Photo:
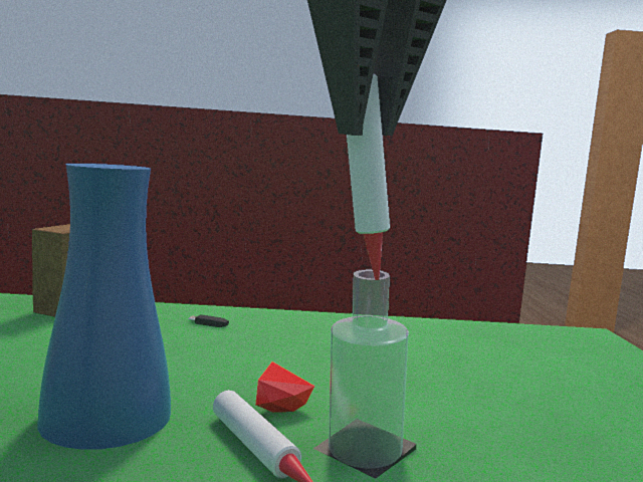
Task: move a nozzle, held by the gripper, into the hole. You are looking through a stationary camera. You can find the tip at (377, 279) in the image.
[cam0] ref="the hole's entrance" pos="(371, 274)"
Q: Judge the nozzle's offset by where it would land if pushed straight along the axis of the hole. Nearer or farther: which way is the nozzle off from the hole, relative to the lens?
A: Nearer
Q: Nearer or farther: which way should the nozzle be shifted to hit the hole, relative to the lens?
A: Farther
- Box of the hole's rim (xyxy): [358, 271, 384, 278]
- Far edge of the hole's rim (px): (371, 271)
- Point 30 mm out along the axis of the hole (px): (373, 215)
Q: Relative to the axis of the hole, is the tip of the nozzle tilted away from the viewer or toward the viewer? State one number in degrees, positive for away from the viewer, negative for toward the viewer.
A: -3
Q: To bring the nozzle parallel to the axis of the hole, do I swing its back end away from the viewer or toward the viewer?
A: Toward
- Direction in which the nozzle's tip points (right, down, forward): [0.10, 0.98, 0.16]
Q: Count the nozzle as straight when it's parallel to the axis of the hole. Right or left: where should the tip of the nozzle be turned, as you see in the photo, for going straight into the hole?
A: left
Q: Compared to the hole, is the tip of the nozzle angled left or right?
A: Right.
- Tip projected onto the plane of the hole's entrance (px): (377, 280)
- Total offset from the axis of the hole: 9.9 mm
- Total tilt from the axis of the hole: 8°
